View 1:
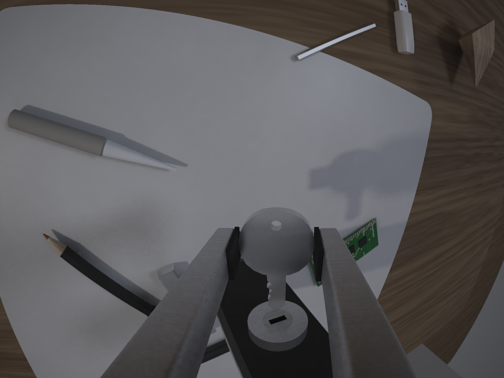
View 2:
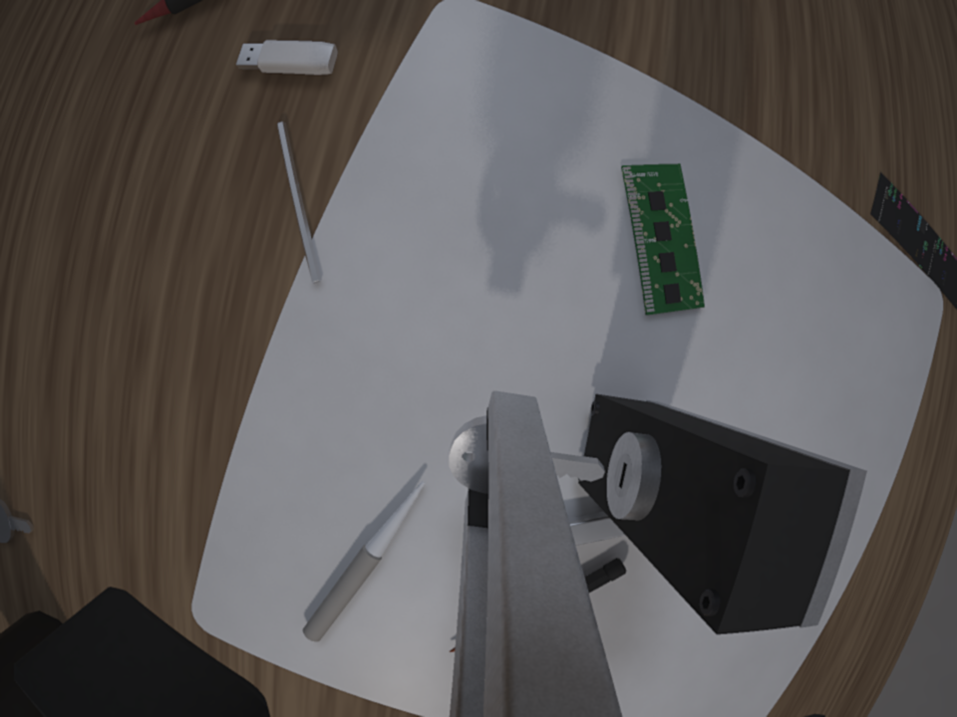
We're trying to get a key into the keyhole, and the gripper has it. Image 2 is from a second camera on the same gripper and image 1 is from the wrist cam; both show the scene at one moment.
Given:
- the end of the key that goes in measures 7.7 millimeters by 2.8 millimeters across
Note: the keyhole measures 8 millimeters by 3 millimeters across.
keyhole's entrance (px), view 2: (623, 475)
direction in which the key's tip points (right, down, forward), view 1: [0.04, 0.95, 0.31]
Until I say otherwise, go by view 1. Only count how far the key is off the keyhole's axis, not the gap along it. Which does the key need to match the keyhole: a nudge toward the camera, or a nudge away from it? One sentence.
It needs a nudge toward the camera.
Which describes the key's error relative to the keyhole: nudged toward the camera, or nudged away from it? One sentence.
It's nudged away from the camera.
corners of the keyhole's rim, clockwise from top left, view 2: (624, 461), (627, 464), (621, 489), (618, 486)
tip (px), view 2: (602, 471)
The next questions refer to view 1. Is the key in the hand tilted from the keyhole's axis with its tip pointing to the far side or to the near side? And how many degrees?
0°
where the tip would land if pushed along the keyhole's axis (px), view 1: (276, 317)
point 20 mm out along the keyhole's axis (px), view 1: (277, 286)
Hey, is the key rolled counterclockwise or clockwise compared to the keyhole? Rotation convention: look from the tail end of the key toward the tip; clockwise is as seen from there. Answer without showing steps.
clockwise
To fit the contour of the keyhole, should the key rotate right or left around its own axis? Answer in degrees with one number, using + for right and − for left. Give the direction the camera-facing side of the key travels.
28
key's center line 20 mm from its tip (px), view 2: (540, 463)
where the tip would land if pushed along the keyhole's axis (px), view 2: (621, 473)
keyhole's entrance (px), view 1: (277, 319)
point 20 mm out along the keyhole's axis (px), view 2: (561, 468)
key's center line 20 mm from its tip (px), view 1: (276, 272)
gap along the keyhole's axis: 6 mm
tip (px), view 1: (276, 307)
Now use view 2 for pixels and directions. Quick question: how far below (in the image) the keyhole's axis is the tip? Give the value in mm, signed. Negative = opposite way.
0
